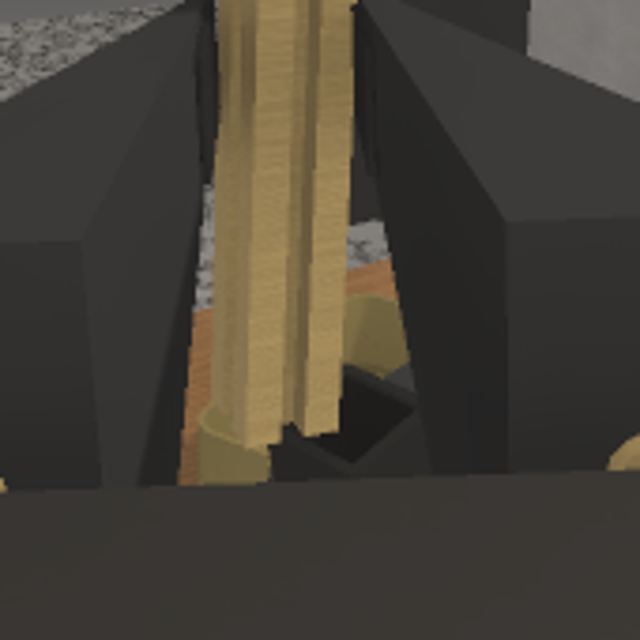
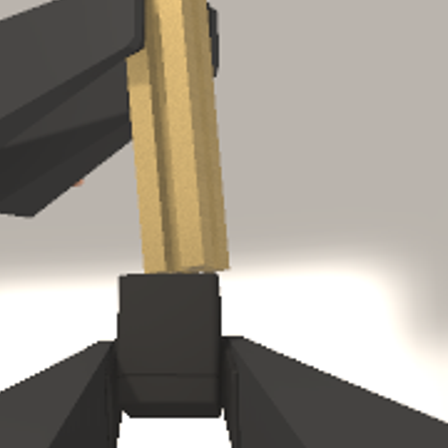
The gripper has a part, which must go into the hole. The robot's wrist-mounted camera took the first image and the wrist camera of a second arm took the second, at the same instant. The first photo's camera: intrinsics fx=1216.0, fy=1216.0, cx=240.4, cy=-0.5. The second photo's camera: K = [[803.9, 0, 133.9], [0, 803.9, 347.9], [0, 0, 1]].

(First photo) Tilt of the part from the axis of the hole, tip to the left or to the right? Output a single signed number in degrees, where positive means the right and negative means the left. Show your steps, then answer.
Tip at (273, 412)
50 mm back along its center line: (283, 104)
If it were straight, that would be at (211, 121)
The difference has a component of 73.1 px to the right
At about 7.0 px/mm, that's 73.1 / 7.0 = 10.4 mm
Its tail end leans asin(10.4 / 50) = 12° that way, so its tip points to the left
So: -12
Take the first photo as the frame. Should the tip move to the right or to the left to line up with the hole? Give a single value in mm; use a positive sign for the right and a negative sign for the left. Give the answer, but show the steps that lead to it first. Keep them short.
Tip at (273, 412), hole at (348, 415)
Gap along the axis ≈ 8.1 mm
Pushed straight in, it lands at (282, 455)
Its miss has a component of 72.4 px to the left
Scale that way ≈ 6.3 px/mm
Offset = 72.4 / 6.3 = 11.5 mm
So: 11.5
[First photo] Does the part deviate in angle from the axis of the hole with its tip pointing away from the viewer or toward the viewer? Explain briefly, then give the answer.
If it were straight, the part would be seen about 53° from end-on
It's seen about 58° from end-on
Its tail end leans 58 - 53 = 5° away from the viewer, so its tip points toward the viewer
So: Toward
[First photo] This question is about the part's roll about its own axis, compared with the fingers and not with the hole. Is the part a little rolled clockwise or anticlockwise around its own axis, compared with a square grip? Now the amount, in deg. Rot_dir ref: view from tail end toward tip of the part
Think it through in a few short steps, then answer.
Across its tip, its midline runs from (227, 421) to (317, 403)
Square in the fingers, that would run from (224, 411) to (321, 414)
So it's rolled about 22° anticlockwise
So: Anticlockwise, 22°
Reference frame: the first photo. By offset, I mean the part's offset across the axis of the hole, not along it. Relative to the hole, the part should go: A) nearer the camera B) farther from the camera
B
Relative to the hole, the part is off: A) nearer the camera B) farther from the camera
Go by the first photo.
A
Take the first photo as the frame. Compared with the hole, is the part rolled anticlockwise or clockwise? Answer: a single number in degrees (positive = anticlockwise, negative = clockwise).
-22
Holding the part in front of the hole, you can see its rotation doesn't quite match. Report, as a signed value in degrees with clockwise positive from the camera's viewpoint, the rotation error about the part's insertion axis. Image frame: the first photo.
+22 degrees
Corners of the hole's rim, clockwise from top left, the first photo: (281, 424), (344, 373), (415, 406), (352, 461)
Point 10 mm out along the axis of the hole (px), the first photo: (338, 363)
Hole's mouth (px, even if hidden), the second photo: (171, 288)
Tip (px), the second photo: (187, 271)
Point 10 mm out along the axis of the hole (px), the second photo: (172, 244)
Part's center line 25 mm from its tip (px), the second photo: (178, 165)
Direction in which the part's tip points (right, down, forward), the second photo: [0.08, 1.00, -0.03]
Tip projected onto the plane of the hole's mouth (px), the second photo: (187, 305)
